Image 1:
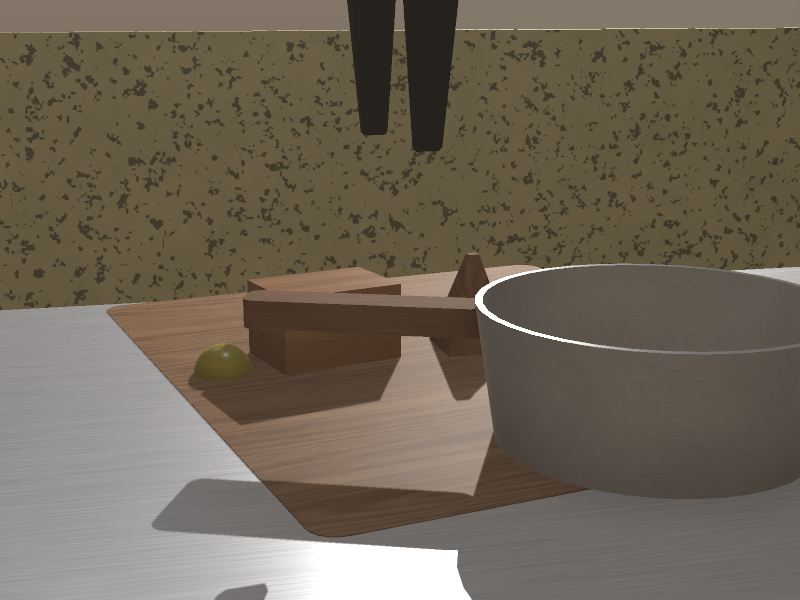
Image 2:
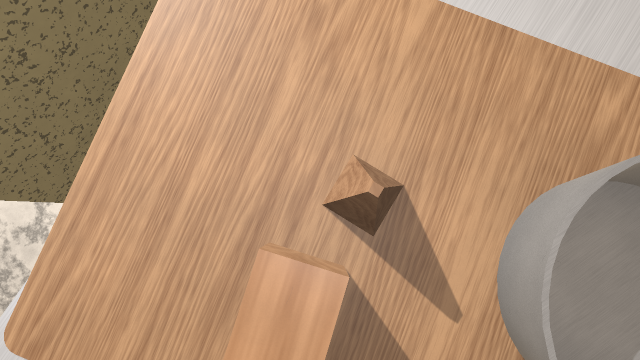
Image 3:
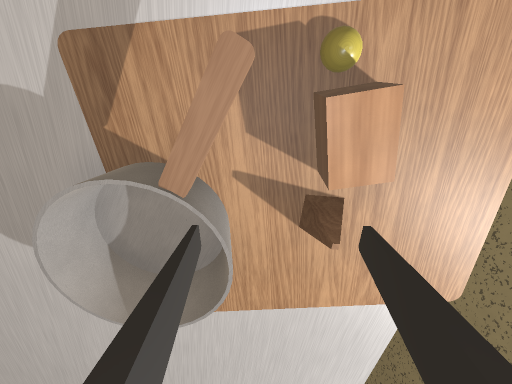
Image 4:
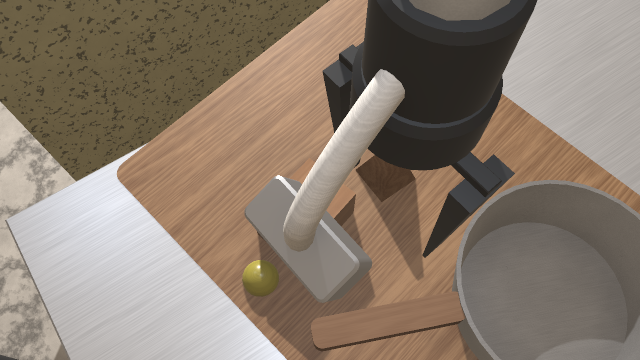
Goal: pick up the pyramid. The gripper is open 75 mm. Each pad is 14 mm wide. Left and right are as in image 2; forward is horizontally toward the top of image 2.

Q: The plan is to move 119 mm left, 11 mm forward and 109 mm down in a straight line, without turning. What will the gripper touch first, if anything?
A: The block
